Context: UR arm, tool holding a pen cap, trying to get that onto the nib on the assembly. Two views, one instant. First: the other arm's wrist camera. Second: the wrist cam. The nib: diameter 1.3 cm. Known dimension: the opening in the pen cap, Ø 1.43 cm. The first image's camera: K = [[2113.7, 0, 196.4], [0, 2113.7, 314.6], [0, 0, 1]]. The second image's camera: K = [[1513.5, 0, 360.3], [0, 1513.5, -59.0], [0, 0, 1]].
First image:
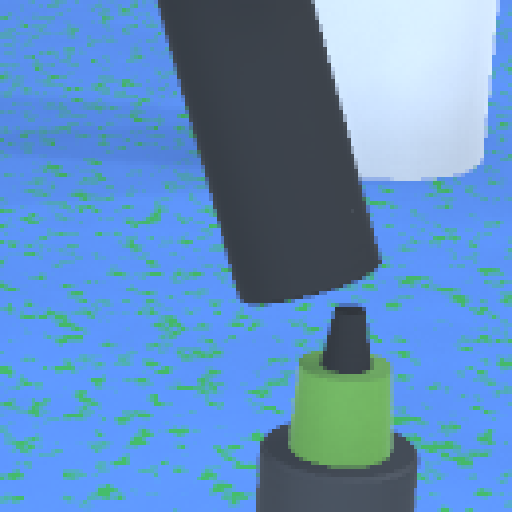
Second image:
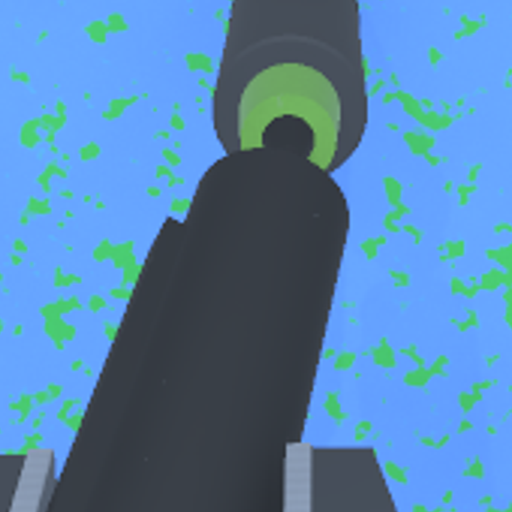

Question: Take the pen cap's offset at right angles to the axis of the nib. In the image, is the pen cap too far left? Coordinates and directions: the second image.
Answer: Yes
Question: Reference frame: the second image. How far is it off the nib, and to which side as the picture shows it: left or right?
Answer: 1.4 mm to the left
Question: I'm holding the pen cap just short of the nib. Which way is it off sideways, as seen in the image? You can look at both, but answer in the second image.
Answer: Left.
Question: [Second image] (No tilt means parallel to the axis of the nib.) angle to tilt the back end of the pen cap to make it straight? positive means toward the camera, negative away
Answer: +18°
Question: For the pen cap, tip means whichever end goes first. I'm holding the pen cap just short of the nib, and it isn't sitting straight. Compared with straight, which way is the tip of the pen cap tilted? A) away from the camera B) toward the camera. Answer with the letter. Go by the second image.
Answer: B
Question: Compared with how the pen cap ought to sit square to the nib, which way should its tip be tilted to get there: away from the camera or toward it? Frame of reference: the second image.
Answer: Away from the camera
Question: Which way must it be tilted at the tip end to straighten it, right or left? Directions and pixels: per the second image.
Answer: left
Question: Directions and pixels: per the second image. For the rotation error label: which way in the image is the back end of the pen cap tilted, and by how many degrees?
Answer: Left, 8°
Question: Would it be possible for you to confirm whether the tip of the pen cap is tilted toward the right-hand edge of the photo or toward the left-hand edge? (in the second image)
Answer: It is tilted toward the right-hand edge.
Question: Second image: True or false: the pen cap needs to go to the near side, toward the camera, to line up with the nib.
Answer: True
